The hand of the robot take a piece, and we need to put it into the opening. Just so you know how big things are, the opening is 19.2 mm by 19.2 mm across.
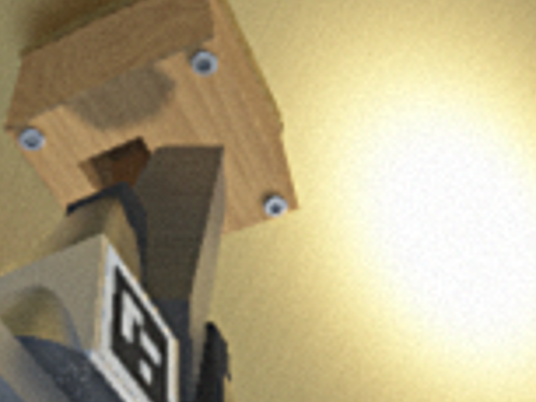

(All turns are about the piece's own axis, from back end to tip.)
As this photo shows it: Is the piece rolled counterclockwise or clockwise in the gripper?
clockwise
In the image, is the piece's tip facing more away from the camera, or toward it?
away
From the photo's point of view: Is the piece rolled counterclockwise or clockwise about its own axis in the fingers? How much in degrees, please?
22 deg clockwise
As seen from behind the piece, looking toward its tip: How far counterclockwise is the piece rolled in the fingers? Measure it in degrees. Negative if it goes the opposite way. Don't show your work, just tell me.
-22
